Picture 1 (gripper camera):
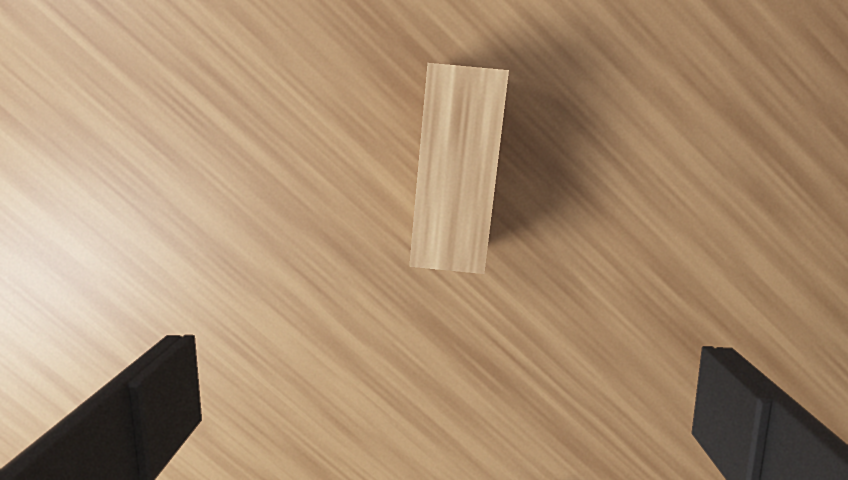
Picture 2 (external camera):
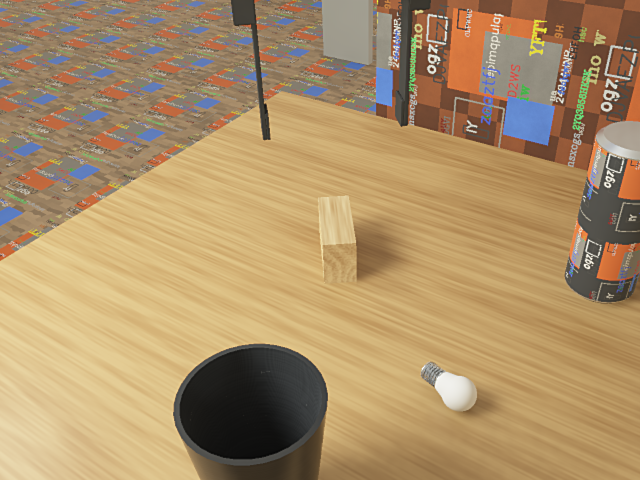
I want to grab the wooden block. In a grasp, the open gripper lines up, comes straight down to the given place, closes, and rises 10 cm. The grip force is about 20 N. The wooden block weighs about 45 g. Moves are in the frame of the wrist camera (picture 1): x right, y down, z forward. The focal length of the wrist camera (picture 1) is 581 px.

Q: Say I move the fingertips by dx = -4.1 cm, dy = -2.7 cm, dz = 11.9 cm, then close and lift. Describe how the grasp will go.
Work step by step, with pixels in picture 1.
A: Open fingertips: (212, 236) and (445, 240)
Their height above the table: 1.9 cm
Way in: a finger hits the wooden block at (451, 230).
Answer: A finger hits the wooden block on the way in.
